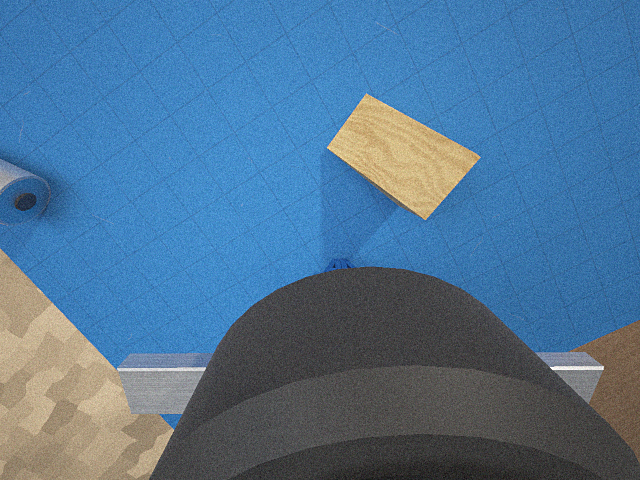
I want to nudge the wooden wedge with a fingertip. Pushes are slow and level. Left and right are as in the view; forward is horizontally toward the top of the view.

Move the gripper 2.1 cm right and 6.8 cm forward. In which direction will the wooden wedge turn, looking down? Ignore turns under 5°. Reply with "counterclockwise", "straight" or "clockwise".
clockwise
